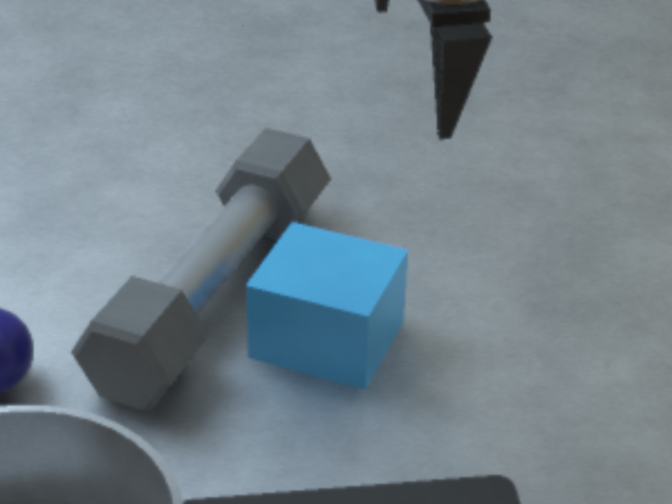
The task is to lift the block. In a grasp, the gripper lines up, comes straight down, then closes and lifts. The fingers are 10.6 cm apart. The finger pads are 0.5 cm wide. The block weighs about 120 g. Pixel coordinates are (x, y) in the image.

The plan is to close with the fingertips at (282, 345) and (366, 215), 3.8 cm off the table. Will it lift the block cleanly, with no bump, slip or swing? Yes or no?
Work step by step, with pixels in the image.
Way in: clear.
The fingers overlap it by 0.5 cm from their tips.
Width at the pads: 5.2 cm
Once gripped, the pads press on it head-on.
Weight: about 120 g
Center of mass: (328, 303), 0.2 cm horizontally from the middle of where it's gripped
The pads can hold that.
Answer: Yes
